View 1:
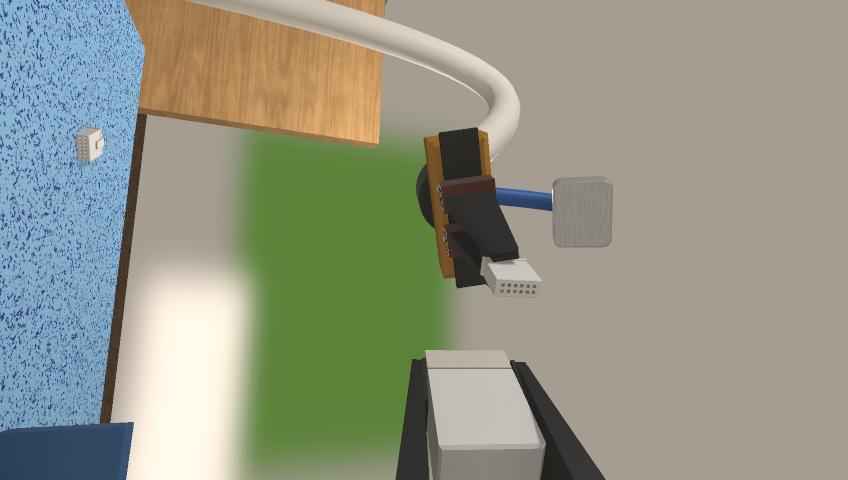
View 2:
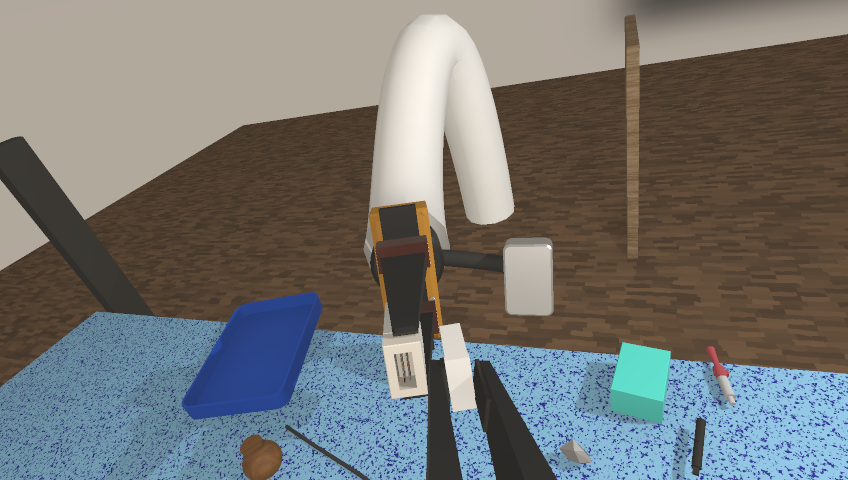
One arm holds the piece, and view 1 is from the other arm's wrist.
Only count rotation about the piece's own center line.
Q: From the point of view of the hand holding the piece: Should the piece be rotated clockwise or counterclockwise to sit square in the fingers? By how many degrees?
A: 12 deg clockwise
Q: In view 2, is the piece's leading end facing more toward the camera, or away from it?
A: away
